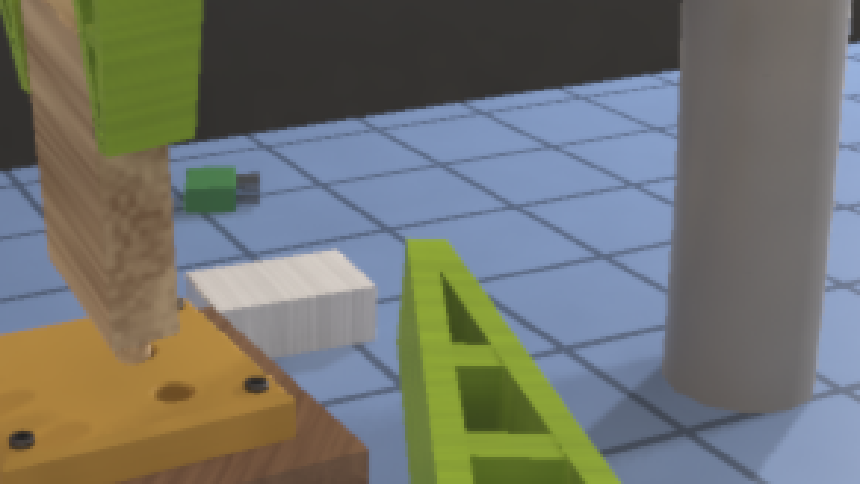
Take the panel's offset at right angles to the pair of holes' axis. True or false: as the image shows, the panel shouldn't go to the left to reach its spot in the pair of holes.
True
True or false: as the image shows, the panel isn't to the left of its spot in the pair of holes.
False
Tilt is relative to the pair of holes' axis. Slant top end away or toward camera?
away
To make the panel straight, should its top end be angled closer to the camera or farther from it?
It should be angled farther from the camera.
